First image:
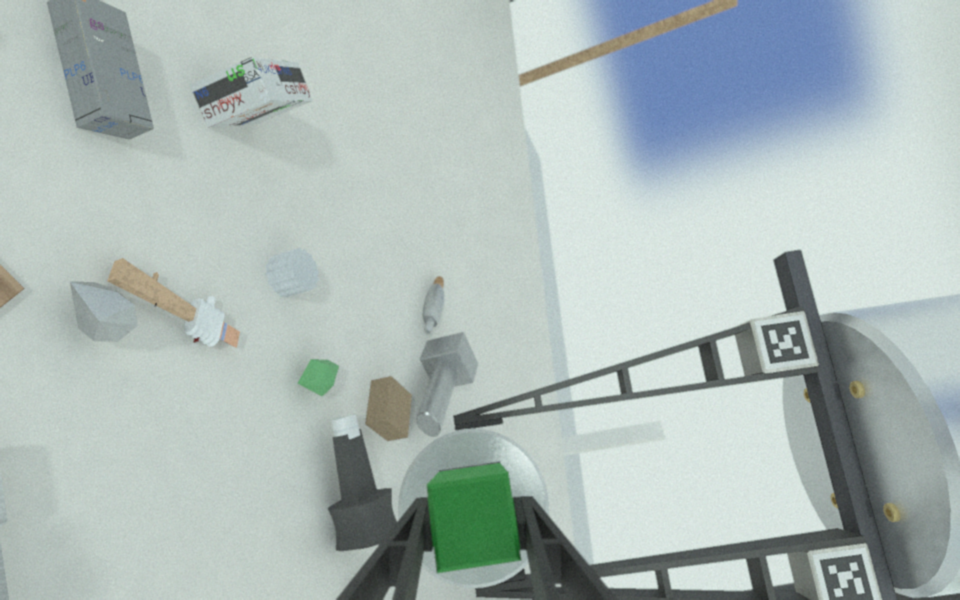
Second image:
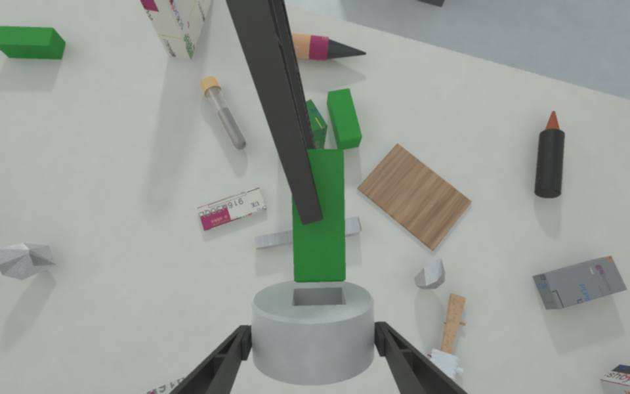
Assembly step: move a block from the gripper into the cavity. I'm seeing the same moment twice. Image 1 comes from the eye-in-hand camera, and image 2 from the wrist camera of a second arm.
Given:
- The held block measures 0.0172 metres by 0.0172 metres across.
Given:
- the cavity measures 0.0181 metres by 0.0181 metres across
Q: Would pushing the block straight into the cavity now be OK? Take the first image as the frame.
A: Yes. It's lined up and straight, so guide it straight in.

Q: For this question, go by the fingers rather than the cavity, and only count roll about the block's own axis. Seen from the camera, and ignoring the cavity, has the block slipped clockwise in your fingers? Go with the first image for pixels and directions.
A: No

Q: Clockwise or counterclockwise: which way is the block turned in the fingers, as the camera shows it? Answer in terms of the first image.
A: counterclockwise
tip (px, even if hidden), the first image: (473, 499)
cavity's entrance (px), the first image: (473, 498)
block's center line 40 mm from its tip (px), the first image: (473, 519)
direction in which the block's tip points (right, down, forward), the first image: [-0.01, 0.22, 0.97]
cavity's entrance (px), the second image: (318, 296)
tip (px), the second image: (319, 275)
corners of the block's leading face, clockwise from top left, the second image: (298, 270), (339, 269), (342, 281), (297, 282)
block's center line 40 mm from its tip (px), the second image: (316, 161)
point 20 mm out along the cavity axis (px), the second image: (317, 240)
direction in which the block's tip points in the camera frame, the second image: [0.02, 1.00, 0.08]
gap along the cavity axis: 7.4 mm
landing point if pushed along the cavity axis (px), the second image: (319, 296)
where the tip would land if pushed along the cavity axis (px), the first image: (473, 496)

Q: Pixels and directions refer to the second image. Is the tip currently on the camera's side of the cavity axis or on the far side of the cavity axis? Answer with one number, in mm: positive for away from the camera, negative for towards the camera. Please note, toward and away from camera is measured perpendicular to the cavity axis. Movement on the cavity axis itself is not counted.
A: 0.0
